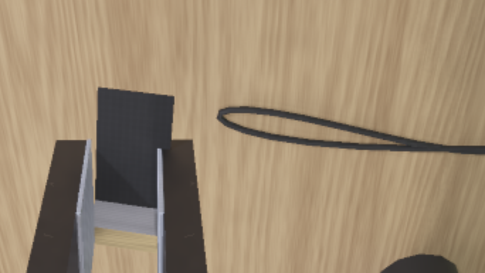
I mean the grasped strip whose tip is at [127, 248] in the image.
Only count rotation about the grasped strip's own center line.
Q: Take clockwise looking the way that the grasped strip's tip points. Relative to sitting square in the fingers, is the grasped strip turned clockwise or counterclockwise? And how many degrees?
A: 10.7° clockwise
